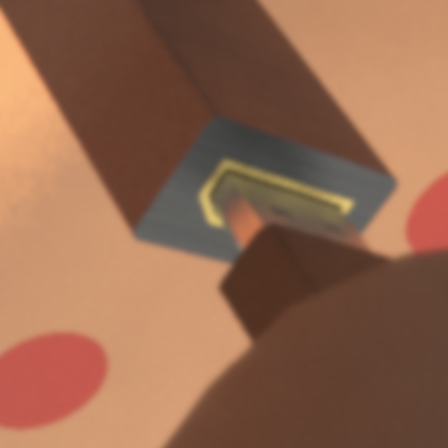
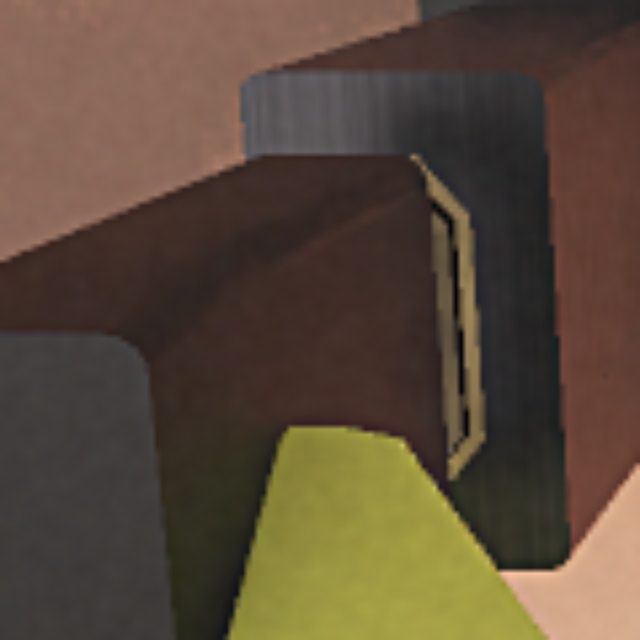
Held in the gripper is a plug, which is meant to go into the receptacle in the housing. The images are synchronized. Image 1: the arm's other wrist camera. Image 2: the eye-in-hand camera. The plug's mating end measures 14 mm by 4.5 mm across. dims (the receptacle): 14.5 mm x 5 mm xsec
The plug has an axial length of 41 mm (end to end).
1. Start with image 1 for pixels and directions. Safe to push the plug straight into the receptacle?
Yes. It's lined up and straight, so guide it straight in.
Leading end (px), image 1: (272, 209)
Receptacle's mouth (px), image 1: (272, 208)
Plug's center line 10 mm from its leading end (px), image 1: (321, 281)
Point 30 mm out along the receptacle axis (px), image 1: (433, 443)
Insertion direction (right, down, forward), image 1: [-0.51, -0.68, 0.53]
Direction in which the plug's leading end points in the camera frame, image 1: [-0.51, -0.68, 0.53]
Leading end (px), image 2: (408, 331)
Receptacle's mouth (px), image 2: (408, 328)
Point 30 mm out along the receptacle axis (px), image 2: (187, 492)
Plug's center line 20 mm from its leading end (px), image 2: (273, 431)
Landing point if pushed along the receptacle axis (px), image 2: (408, 330)
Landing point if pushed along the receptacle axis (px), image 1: (271, 208)
